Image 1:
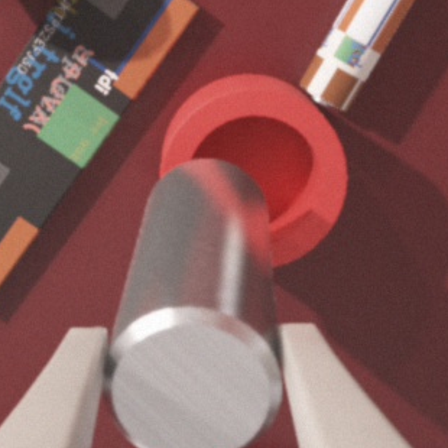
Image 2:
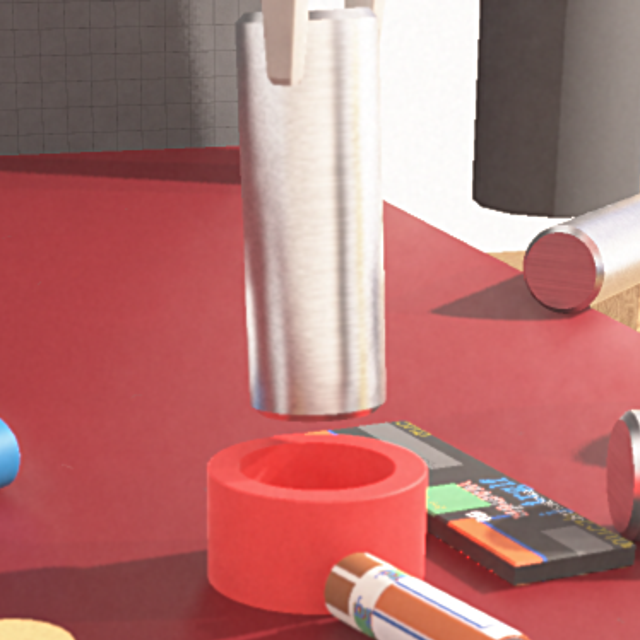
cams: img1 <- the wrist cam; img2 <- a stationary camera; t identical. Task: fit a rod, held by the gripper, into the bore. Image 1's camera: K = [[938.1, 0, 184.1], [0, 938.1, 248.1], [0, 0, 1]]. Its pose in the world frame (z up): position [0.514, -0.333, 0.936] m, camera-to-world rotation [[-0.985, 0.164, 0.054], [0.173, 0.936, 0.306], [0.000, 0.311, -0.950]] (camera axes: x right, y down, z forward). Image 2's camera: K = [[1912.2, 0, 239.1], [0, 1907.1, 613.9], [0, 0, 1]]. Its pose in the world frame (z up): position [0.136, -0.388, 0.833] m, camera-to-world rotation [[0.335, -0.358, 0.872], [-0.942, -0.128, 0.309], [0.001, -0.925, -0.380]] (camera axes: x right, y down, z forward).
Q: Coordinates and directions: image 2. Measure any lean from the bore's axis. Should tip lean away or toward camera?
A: away

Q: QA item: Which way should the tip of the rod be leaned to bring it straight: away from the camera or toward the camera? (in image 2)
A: The tip should be leaned 5° away from the camera.

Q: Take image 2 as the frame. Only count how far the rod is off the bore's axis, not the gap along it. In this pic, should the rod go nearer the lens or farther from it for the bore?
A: Nearer

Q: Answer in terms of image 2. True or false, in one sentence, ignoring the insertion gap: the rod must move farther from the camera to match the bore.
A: False, it must not move farther from the camera.

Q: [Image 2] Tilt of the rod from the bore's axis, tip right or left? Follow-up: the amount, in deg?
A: 3° right

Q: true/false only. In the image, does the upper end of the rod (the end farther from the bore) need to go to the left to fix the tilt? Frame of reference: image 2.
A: false
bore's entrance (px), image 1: (253, 182)
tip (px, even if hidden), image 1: (207, 214)
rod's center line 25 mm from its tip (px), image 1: (203, 254)
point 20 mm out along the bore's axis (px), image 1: (259, 203)
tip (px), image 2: (318, 409)
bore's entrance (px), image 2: (316, 465)
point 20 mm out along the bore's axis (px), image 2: (318, 374)
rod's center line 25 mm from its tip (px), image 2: (314, 294)
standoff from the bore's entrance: 8.5 mm
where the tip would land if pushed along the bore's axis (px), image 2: (317, 447)
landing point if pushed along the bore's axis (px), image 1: (206, 205)

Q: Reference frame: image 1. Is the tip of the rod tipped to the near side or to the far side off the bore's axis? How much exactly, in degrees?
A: 4° to the near side
